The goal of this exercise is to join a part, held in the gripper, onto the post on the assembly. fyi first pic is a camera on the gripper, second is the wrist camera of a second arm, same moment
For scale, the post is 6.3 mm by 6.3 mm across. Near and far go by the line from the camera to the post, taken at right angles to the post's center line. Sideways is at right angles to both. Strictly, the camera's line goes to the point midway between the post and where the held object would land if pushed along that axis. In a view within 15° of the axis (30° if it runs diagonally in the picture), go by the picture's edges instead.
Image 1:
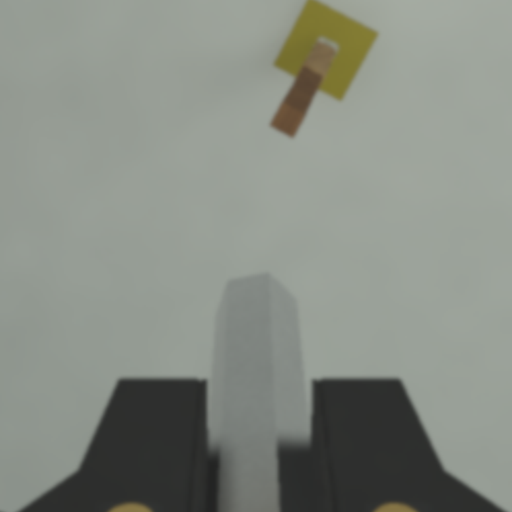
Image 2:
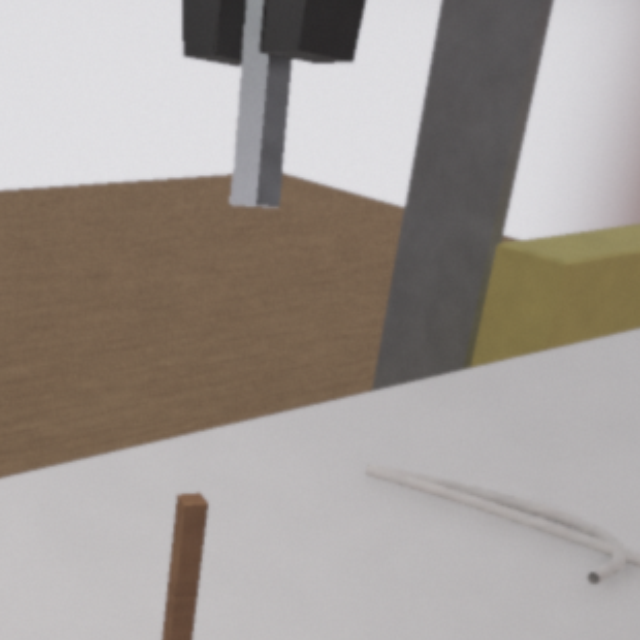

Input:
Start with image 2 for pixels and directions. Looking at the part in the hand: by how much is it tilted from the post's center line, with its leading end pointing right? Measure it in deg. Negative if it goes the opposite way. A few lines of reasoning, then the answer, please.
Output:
Leading end at [254, 206]
30 mm back along its center line: [265, 69]
If it were straight, that would be at [271, 69]
The difference has a component of 5.1 px left
At about 4.53 px/mm, that's 5.1 / 4.53 = 1.1 mm
Its back end leans asin(1.1 / 30) = 2° that way, so its leading end points right
Answer: 2
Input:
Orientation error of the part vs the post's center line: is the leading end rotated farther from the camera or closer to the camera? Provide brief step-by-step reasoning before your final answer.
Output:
If it were straight, the part would be seen about 79° from end-on
It's seen about 90° from end-on
Its back end leans 90 - 79 = 11° farther from the camera, so its leading end points closer to the camera
Answer: closer
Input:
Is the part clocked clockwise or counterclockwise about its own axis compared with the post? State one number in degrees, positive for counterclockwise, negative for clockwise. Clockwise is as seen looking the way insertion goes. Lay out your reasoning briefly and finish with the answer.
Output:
Across its leading end, its midline runs from [232, 205] to [276, 207]
Matched to the post, that would run from [230, 204] to [278, 207]
So it's rolled about 9° counterclockwise
Answer: 9
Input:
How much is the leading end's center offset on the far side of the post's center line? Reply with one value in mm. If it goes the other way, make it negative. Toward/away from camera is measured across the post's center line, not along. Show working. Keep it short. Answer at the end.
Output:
Image 2: leading end at [254, 206], post at [192, 499]
Image 1: leading end at [256, 306], post at [287, 120]
Let g be the gap along the axis, d the offset away from image 2's camera, and s the offset to the right in image 2
s ≈ 6.4 mm
In image 2 it looks 68.5 mm out along the axis: 0.9 g + 0.44 d - 0.01 s = 68.5
In image 1 it looks 9.1 mm across the axis (right is positive): 0.91 d - 0.41 s = 9.1
Solving: g = 69.9 mm, d = 12.9 mm
Answer: 12.9
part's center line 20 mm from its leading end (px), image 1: [257, 387]
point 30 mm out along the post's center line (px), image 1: [270, 152]
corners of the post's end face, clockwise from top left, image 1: [281, 101], [306, 115], [293, 138], [268, 125]
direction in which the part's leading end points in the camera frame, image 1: [0.00, -0.31, 0.95]
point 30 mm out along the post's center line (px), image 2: [205, 385]
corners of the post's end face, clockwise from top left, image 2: [176, 494], [200, 492], [209, 504], [185, 505]
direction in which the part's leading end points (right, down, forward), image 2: [-0.06, 0.97, 0.23]
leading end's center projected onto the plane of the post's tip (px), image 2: [220, 480]
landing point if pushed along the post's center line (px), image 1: [300, 180]
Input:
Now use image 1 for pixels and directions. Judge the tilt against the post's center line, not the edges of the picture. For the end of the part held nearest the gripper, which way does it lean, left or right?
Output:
right
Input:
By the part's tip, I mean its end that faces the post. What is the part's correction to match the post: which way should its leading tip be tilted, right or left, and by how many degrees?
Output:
Right, 11 degrees
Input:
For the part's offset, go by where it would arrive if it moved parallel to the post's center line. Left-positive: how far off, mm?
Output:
-8.2 mm
